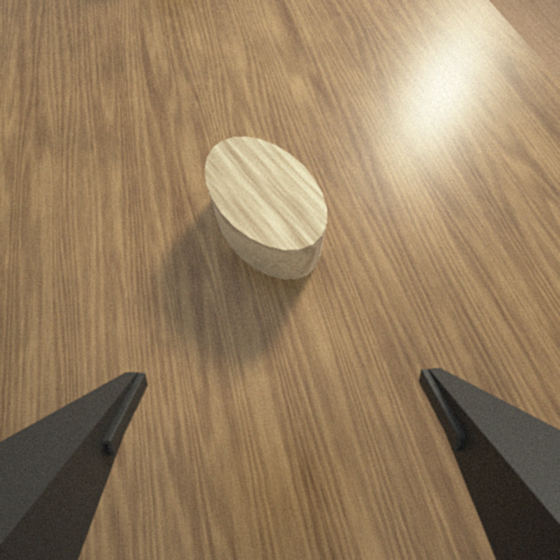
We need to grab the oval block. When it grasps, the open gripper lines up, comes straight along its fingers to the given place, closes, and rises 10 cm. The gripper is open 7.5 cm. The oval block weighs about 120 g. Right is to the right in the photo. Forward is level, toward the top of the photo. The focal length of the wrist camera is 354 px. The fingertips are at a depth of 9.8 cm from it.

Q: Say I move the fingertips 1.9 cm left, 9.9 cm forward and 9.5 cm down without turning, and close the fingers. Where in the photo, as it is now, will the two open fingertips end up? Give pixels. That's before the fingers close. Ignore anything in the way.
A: [194, 243] and [312, 241]

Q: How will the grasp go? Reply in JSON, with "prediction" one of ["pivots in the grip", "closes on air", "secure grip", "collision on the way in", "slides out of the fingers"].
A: {"prediction": "collision on the way in"}

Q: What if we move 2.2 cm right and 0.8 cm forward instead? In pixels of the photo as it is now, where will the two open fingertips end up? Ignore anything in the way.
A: [228, 350] and [492, 347]

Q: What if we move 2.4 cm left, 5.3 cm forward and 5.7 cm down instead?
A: [155, 286] and [309, 284]

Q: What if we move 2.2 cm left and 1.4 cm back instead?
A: [54, 435] and [342, 431]

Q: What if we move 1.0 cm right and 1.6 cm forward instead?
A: [189, 324] and [444, 320]

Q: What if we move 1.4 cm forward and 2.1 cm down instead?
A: [174, 347] and [391, 345]

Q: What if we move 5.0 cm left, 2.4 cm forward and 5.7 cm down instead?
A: [89, 344] and [255, 342]
